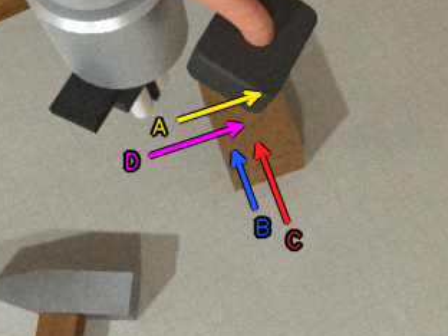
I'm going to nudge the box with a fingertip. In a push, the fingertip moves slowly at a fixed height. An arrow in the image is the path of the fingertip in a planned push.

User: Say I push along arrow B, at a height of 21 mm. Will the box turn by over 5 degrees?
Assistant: Yes.

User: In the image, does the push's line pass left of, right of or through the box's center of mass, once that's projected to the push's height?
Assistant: Left of it

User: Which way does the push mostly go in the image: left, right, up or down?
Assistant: up
